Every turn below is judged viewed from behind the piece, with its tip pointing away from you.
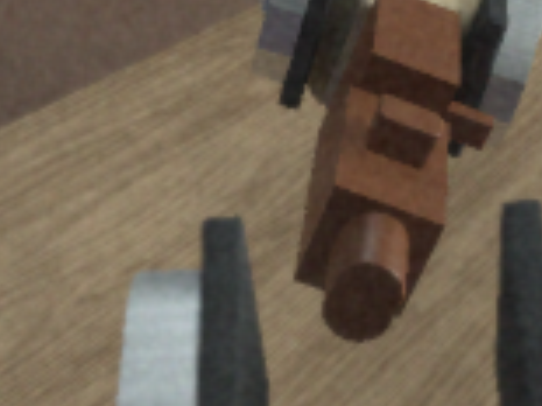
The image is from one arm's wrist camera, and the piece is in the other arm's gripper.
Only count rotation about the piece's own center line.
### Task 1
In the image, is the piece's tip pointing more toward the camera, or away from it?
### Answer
Toward
